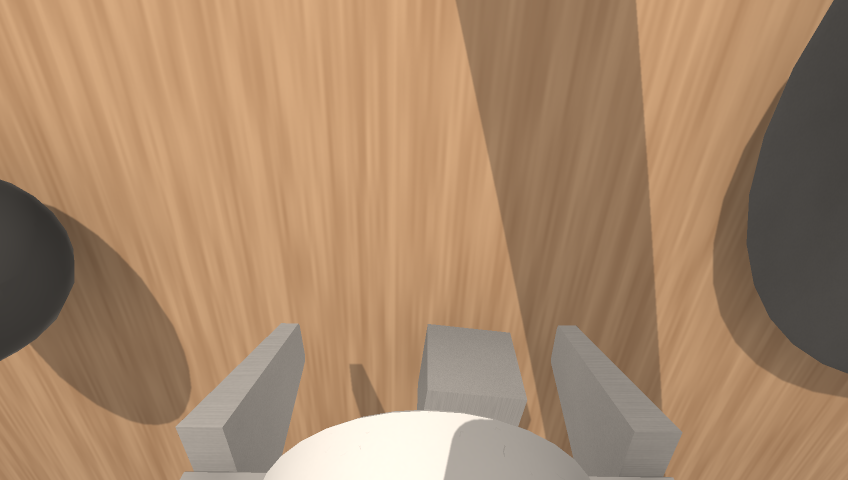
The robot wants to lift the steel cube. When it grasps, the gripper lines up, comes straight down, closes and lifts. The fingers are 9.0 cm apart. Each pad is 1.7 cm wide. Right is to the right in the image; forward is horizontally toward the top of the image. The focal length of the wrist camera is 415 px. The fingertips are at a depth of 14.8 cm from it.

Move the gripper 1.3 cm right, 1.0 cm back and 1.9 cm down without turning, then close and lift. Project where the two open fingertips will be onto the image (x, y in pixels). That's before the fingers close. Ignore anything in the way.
(350, 328) and (570, 330)

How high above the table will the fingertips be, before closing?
1.7 cm

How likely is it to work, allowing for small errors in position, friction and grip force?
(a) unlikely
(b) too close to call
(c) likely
b

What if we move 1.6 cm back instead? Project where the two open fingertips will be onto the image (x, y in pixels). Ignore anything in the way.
(308, 373) and (547, 375)

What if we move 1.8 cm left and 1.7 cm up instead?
(233, 377) and (513, 380)

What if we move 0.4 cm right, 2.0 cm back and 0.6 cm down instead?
(323, 371) and (552, 373)

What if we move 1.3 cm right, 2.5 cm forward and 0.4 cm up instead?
(327, 290) and (608, 292)

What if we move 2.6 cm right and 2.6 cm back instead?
(378, 393) and (611, 395)

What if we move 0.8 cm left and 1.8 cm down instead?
(295, 309) and (522, 310)

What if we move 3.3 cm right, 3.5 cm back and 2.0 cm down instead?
(399, 370) and (604, 372)
